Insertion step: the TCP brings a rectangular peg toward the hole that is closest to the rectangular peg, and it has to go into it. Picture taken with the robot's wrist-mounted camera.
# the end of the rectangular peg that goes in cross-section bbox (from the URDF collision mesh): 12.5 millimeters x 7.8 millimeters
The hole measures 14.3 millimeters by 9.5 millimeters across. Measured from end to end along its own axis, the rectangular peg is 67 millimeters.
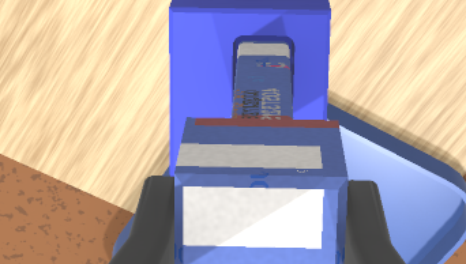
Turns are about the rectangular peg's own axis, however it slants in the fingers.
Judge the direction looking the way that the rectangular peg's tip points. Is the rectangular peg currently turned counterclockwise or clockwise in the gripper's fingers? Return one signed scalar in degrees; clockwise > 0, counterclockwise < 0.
0
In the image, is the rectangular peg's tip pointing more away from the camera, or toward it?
away
